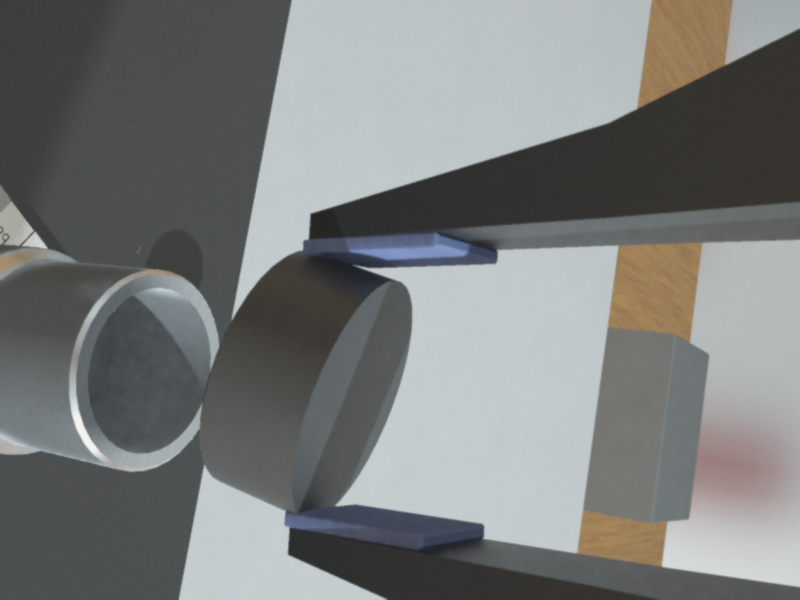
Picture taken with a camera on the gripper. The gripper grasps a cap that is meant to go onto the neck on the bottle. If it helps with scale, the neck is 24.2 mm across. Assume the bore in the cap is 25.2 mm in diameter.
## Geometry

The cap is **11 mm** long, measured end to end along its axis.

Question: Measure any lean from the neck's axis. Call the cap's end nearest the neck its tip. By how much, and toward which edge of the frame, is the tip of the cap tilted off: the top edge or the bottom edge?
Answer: 12° toward the top edge

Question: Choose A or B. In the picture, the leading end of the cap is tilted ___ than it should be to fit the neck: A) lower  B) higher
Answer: B

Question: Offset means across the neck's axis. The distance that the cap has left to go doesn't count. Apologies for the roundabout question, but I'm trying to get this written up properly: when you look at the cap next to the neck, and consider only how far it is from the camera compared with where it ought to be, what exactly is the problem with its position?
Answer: It's too far from the camera

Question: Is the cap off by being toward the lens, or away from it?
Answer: Away from the lens, 3.1 mm.

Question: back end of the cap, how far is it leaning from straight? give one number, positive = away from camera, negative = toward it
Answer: +14°

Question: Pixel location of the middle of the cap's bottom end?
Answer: [270, 365]

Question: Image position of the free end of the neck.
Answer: [154, 370]

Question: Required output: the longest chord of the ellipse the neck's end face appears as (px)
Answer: 195 px

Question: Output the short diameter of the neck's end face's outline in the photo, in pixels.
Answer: 140 px

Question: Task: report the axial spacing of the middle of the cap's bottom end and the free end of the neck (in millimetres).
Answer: 14.7 mm

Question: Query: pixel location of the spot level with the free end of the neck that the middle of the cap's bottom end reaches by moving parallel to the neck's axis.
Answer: [176, 352]
